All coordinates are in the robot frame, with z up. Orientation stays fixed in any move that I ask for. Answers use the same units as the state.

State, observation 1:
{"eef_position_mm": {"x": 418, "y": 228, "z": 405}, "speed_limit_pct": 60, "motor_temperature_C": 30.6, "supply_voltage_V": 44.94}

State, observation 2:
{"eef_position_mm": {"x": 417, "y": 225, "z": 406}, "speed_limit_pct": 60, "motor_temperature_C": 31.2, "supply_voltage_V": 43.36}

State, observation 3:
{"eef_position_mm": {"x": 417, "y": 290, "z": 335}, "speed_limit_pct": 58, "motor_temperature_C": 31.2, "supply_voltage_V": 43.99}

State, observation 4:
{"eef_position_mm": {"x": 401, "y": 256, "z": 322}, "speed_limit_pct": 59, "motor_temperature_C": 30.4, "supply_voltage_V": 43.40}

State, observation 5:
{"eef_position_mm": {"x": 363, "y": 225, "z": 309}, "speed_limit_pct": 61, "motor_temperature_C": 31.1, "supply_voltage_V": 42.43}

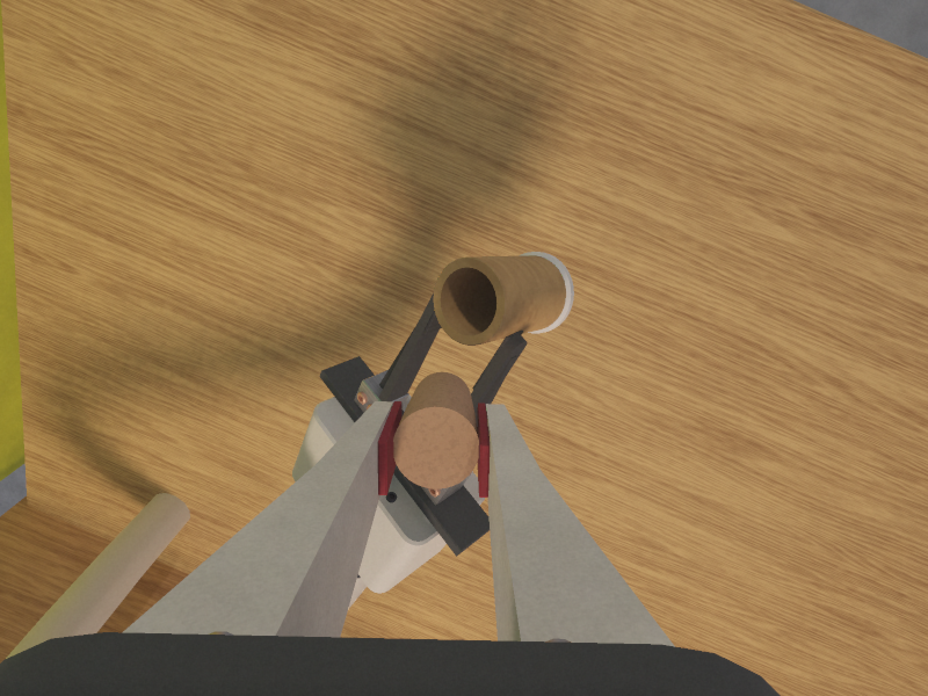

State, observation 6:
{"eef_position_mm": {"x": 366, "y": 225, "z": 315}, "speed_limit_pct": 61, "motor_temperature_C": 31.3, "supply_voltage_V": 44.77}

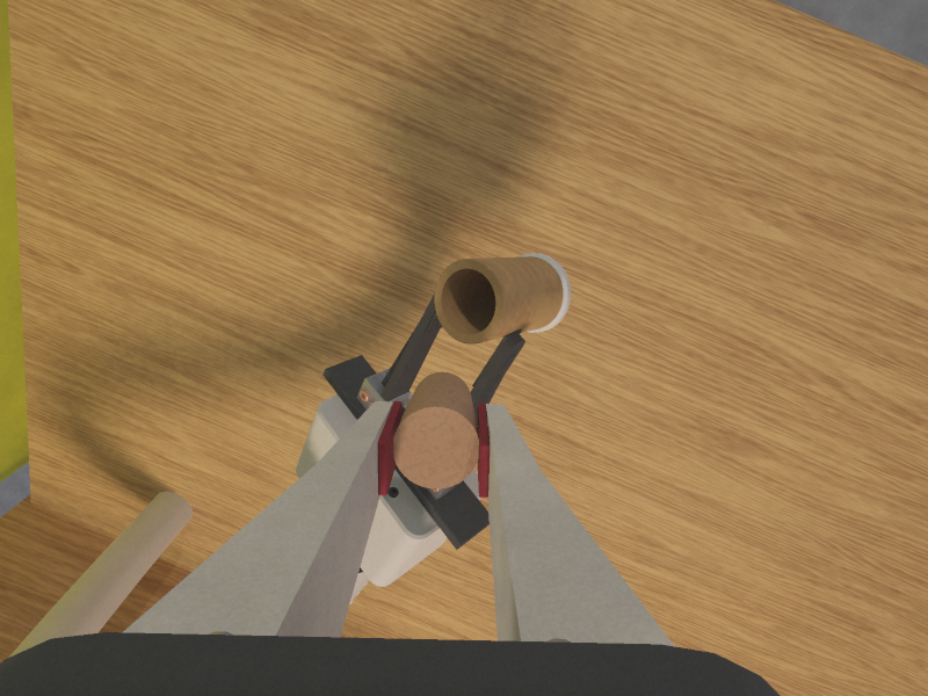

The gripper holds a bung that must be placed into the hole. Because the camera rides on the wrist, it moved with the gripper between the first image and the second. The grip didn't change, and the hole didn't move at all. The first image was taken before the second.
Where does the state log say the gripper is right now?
{"x": 366, "y": 225, "z": 315}
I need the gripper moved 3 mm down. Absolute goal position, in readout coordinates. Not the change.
{"x": 366, "y": 225, "z": 312}
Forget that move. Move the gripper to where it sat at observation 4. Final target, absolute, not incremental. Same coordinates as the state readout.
{"x": 401, "y": 256, "z": 322}
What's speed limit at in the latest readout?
61%
